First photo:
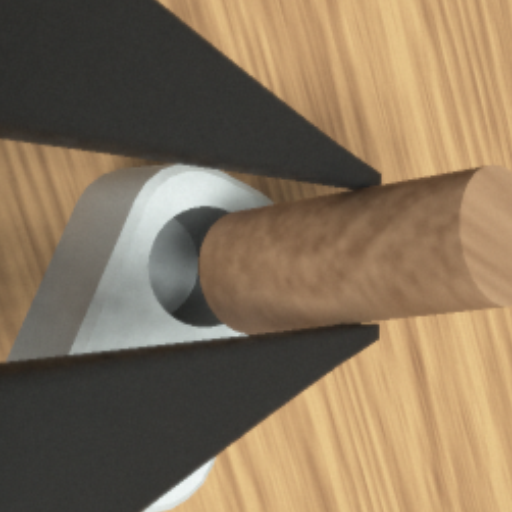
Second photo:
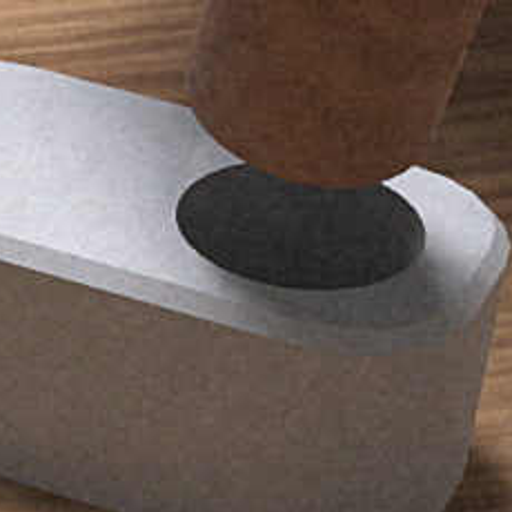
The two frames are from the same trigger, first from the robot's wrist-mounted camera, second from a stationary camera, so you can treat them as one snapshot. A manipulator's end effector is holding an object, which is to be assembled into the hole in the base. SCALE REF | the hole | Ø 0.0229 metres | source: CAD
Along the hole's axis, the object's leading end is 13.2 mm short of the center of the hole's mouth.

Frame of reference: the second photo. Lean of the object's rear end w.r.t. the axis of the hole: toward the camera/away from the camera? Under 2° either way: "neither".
Toward
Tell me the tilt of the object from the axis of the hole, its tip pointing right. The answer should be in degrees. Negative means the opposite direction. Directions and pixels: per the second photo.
-8
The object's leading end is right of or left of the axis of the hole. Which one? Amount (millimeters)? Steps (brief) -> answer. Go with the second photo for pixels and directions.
Tip at (309, 98), hole at (300, 222)
Gap along the axis ≈ 13.2 mm
Pushed straight in, it lands at (291, 227)
Its miss has a component of 7.7 px left
Scale that way ≈ 11.02 px/mm
Offset = 7.7 / 11.02 = 0.7 mm
Answer: Left, 0.7 mm
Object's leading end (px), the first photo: (249, 272)
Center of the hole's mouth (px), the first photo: (207, 266)
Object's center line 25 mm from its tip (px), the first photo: (354, 257)
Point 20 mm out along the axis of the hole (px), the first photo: (265, 268)
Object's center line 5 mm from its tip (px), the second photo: (324, 55)
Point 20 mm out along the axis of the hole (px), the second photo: (328, 25)
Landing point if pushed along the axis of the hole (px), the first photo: (211, 271)
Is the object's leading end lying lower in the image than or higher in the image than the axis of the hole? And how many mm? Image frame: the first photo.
Lower, 0.8 mm
